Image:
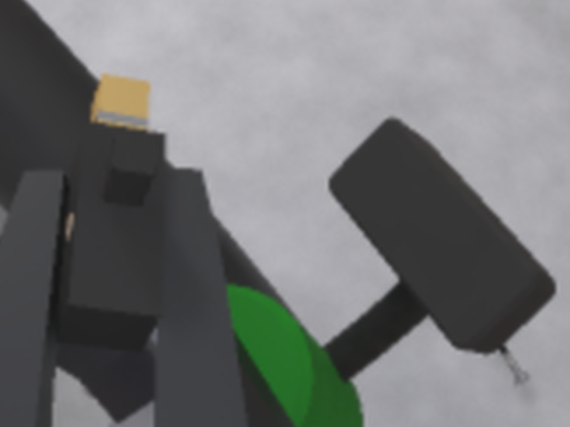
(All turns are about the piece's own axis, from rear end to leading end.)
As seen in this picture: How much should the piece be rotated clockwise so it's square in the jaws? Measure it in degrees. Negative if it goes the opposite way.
-16

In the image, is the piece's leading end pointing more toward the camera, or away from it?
away

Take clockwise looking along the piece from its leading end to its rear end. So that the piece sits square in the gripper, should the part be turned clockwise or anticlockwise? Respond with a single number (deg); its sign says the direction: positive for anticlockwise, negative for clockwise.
-16
